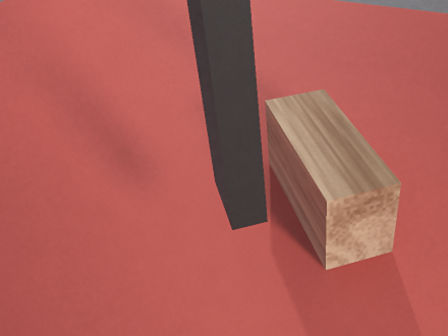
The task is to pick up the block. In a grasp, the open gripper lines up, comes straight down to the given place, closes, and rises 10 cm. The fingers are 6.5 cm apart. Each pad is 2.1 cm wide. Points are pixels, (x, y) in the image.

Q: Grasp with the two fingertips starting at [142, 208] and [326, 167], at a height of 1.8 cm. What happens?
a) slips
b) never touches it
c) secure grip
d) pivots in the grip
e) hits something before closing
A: e
